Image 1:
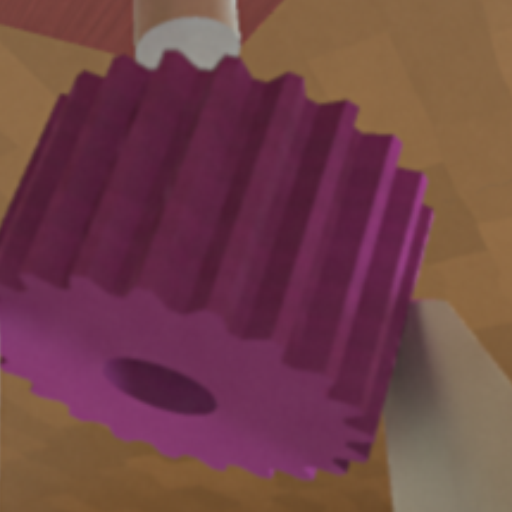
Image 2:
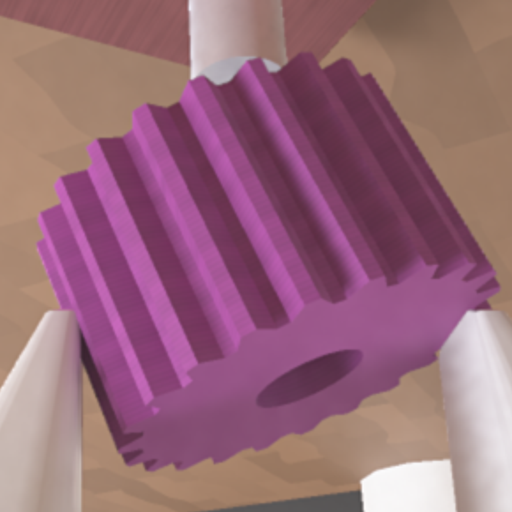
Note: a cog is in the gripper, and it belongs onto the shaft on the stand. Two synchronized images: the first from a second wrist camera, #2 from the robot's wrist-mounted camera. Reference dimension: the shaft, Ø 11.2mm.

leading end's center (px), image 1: (231, 181)
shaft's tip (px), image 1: (187, 51)
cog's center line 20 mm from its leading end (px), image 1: (171, 351)
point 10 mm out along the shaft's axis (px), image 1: (193, 129)
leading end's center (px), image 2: (212, 185)
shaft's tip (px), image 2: (240, 87)
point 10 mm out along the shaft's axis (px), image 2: (244, 159)
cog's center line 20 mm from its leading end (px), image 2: (292, 344)
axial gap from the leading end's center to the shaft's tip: 14.8 mm
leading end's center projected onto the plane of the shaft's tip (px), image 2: (207, 74)
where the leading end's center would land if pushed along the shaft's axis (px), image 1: (221, 64)

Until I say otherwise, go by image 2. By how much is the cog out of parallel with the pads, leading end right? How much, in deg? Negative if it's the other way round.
-21

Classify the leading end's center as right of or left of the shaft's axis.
left

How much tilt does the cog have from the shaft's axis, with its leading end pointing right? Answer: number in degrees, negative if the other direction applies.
-21

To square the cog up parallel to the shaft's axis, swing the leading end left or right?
right

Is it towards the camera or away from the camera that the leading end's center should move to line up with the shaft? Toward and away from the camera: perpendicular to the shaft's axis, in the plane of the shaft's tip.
away

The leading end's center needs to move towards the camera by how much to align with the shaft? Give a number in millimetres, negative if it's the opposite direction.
-2.8

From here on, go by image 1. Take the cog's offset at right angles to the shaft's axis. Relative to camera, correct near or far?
Near

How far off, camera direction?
3.0 mm too far from the camera.
